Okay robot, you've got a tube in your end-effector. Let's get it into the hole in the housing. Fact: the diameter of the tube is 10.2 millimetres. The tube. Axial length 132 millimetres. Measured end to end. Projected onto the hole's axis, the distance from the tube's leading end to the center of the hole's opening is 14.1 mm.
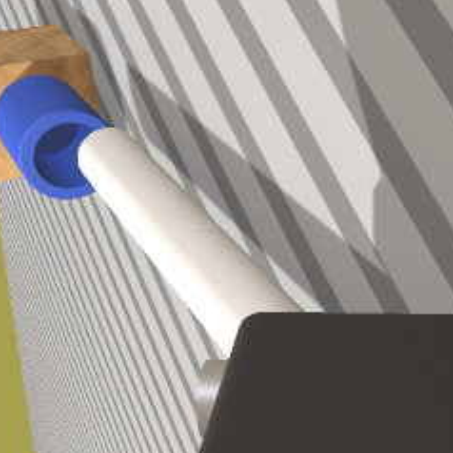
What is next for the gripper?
Move the tube 3.4 mm to the left and 4.3 mm toward the bottom of the picture. Then push it straight in.
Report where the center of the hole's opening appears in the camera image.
x=70, y=156
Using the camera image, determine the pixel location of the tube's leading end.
x=108, y=156
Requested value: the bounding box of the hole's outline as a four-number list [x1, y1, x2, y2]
[33, 122, 106, 188]
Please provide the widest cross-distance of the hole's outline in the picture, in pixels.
73
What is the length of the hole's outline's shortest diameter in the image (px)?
65
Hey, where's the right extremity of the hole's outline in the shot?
x=105, y=148
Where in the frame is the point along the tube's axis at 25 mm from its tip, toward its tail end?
x=159, y=213
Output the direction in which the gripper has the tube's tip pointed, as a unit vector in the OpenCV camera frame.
[-0.56, -0.42, 0.71]
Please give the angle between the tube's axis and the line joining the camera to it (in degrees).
26
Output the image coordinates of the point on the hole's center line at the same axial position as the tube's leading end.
x=93, y=184
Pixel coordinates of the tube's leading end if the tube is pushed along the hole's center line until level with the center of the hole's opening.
x=85, y=129
